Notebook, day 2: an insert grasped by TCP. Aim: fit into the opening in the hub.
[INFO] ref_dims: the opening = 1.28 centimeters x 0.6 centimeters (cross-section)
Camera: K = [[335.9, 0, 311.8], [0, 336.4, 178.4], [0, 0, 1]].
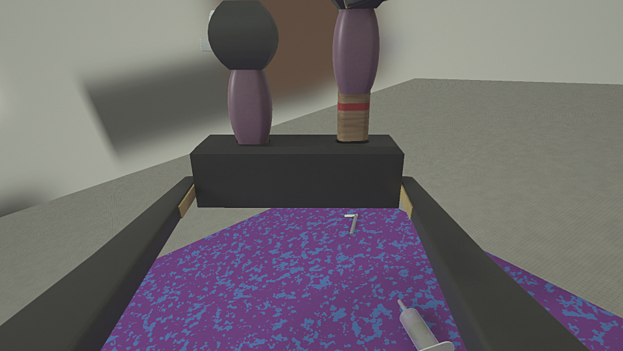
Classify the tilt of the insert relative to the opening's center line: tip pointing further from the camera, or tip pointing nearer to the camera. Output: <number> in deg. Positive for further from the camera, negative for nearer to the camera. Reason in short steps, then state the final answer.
If it were straight, the insert would be seen about 74° from end-on
It's seen about 71° from end-on
Its rear end leans 74 - 71 = 3° nearer to the camera, so its tip points further from the camera
Answer: +3
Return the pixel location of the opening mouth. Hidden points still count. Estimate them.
(352, 141)
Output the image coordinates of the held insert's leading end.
(352, 138)
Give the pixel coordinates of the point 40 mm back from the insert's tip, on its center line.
(356, 28)
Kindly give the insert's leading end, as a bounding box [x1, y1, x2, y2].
[338, 136, 367, 141]
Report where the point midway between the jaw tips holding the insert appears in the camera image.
(340, 4)
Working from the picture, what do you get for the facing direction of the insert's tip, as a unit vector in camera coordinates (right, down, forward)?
[0.02, 0.90, 0.44]
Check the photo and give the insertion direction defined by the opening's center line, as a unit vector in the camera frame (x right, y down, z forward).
[0.00, 0.92, 0.38]
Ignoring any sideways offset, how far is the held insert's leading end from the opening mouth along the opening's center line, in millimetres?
1.0 mm
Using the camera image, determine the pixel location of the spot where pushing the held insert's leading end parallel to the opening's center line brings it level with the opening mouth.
(352, 141)
